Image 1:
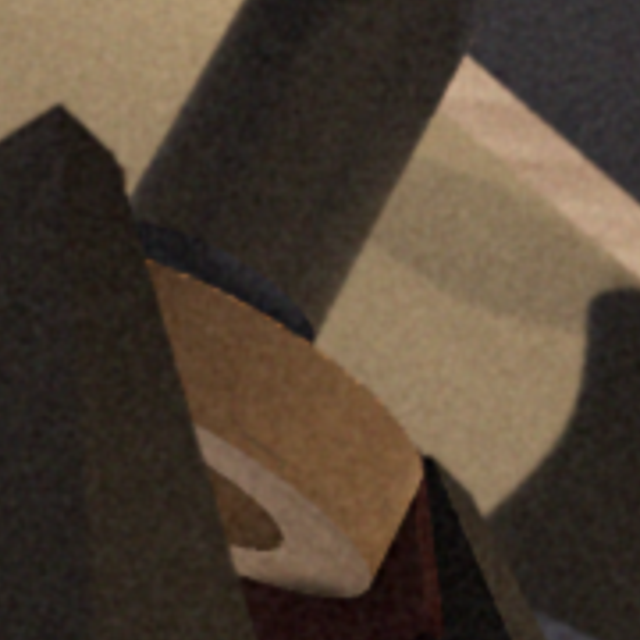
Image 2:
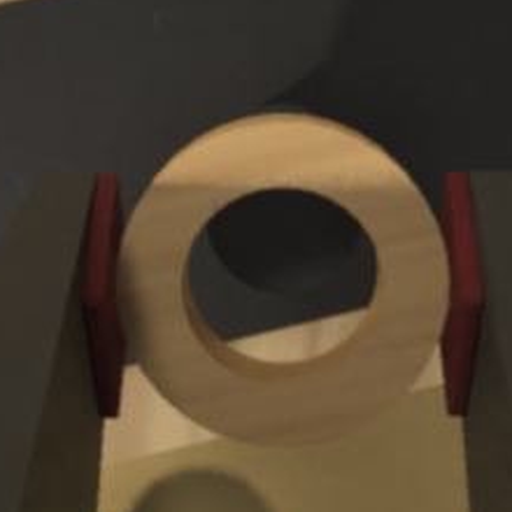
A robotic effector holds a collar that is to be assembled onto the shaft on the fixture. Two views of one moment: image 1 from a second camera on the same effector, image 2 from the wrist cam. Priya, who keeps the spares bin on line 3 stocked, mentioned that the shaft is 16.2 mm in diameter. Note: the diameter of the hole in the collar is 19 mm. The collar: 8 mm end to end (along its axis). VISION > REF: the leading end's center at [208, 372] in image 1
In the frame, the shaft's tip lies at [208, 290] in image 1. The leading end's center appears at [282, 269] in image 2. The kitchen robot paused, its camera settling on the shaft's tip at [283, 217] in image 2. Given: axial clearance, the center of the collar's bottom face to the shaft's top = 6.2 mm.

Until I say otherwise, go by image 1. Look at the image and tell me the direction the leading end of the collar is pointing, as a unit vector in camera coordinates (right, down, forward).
[0.46, -0.82, 0.34]

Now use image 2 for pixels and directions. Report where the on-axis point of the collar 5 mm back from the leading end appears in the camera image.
[282, 280]

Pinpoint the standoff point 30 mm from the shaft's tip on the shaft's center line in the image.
[284, 279]

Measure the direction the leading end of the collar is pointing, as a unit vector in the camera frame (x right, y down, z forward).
[-0.02, -0.13, 0.99]

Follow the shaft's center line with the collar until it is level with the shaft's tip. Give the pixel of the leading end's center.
[282, 257]

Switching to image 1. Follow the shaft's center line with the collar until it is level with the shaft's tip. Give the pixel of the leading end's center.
[250, 295]

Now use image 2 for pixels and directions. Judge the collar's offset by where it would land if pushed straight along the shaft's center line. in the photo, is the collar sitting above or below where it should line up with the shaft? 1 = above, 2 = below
2
